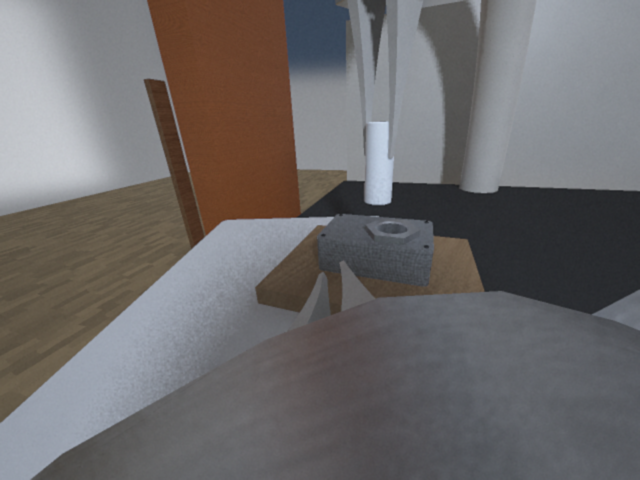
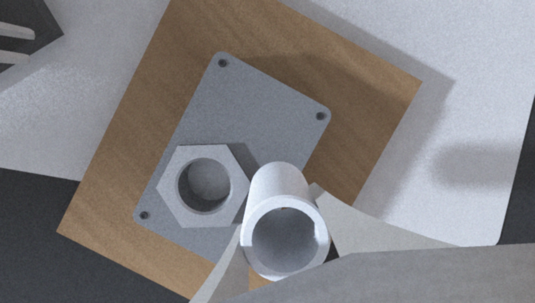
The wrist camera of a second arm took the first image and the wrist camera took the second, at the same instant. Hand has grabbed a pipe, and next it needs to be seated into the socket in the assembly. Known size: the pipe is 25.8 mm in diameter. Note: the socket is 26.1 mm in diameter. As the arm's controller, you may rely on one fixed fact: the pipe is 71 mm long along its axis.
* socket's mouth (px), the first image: (392, 227)
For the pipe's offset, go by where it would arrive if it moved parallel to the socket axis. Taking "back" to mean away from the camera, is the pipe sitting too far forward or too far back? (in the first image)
too far back
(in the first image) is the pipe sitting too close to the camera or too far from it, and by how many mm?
too far from the camera, 33.3 mm
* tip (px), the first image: (377, 200)
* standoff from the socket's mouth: 13.8 mm
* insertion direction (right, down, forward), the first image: [0.04, 0.91, 0.41]
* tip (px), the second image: (278, 189)
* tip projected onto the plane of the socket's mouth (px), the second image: (278, 183)
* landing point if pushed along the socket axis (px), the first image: (376, 214)
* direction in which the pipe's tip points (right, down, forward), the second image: [0.00, -0.11, 0.99]
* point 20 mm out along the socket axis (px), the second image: (196, 195)
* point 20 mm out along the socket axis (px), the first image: (393, 205)
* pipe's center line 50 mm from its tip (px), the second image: (282, 219)
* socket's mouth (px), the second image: (203, 186)
